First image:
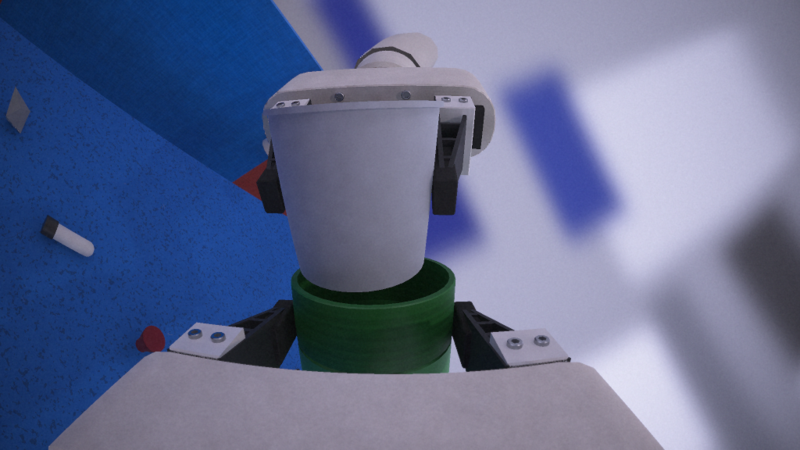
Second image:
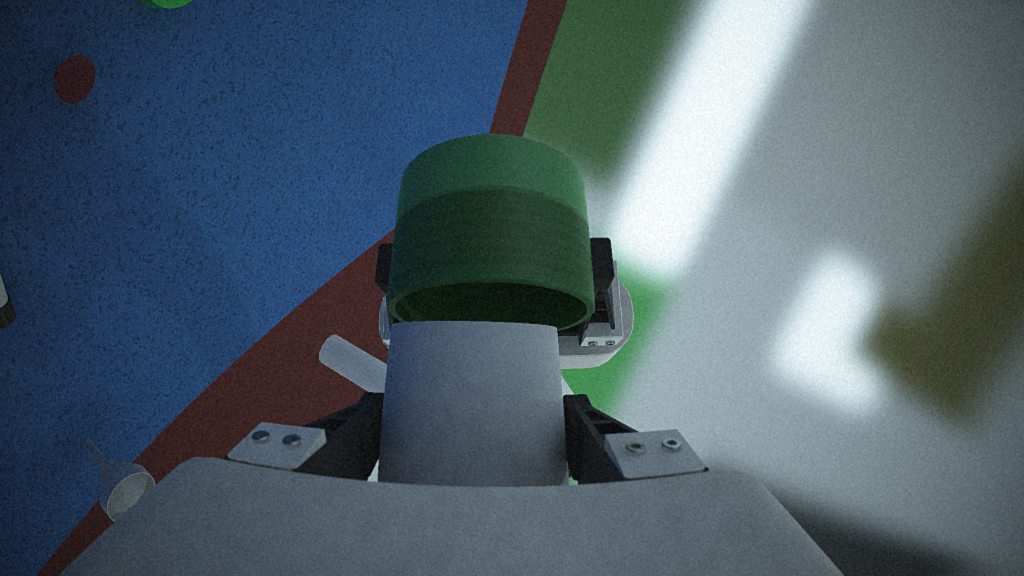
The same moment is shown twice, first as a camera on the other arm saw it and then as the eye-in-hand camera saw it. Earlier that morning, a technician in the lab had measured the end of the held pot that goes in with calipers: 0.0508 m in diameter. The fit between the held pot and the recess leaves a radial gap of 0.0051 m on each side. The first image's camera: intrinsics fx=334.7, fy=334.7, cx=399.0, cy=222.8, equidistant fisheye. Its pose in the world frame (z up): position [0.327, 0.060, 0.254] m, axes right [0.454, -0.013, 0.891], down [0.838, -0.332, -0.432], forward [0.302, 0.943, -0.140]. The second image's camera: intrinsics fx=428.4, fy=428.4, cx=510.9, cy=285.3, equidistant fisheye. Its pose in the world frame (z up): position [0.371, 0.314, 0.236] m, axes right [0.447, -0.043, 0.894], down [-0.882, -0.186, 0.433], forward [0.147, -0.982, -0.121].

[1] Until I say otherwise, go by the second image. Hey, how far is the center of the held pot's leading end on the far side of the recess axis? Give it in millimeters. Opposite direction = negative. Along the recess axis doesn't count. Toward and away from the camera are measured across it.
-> -3
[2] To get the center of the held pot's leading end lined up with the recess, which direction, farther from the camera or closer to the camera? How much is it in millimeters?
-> 3 mm farther
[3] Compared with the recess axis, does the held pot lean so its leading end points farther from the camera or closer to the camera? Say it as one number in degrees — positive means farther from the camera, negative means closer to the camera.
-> -10.1
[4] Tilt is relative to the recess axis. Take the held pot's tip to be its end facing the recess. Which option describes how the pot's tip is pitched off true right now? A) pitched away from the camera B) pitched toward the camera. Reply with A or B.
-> B
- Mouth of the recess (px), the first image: [373, 273]
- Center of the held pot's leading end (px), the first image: [361, 259]
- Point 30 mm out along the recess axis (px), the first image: [372, 199]
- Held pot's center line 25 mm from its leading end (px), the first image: [357, 200]
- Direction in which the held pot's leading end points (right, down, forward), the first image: [0.02, 0.94, 0.35]
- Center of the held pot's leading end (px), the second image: [474, 328]
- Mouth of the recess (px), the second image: [491, 315]
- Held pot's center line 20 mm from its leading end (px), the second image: [473, 392]
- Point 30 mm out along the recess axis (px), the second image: [490, 409]
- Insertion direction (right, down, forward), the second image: [-0.01, -0.94, 0.34]
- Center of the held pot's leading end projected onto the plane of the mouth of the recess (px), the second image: [474, 312]
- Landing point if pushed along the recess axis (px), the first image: [361, 270]
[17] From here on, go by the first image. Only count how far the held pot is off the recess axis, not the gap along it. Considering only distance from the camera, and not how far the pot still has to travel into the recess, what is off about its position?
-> It is too far from the camera
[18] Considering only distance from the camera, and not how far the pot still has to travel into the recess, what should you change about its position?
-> Move it closer to the camera
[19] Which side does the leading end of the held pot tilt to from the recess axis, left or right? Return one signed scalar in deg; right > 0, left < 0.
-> 2.2
